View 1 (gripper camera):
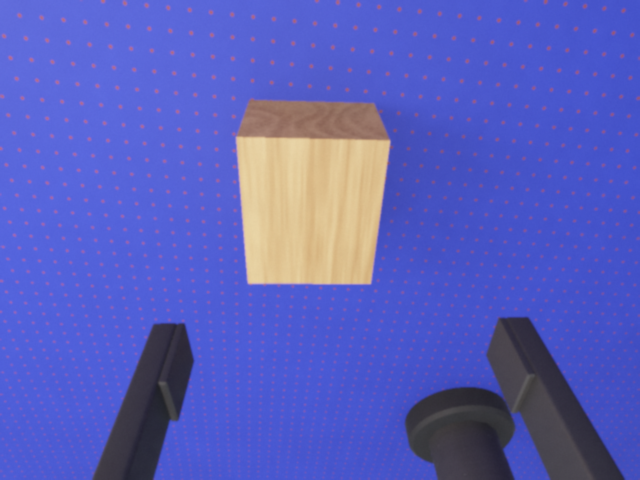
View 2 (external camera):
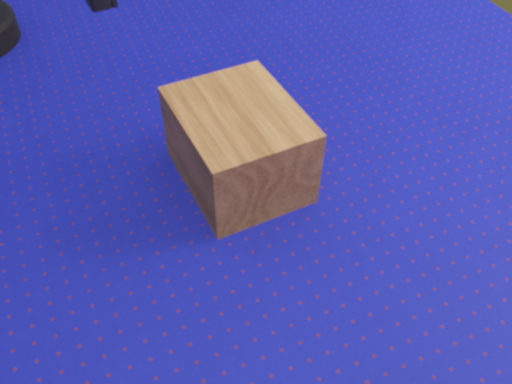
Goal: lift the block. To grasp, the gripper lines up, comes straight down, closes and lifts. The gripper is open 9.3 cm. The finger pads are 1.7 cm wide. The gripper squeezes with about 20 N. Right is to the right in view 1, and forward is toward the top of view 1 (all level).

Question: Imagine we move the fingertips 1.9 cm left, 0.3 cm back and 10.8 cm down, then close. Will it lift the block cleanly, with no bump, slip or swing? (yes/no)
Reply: yes

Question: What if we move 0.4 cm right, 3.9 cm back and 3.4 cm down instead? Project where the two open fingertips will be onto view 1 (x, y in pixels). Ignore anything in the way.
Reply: [234, 343] and [452, 339]

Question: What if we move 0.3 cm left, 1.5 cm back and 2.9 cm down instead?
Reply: [205, 309] and [447, 305]
